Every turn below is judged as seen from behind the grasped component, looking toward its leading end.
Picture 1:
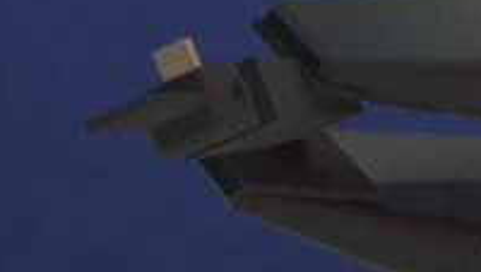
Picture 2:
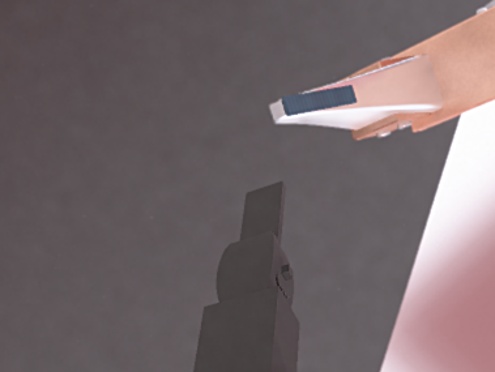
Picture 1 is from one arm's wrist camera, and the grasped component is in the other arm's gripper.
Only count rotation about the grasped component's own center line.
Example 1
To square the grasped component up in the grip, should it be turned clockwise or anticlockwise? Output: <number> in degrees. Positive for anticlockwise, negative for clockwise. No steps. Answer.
-28.9
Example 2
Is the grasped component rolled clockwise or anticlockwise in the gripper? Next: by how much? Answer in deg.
Anticlockwise, 28.9°
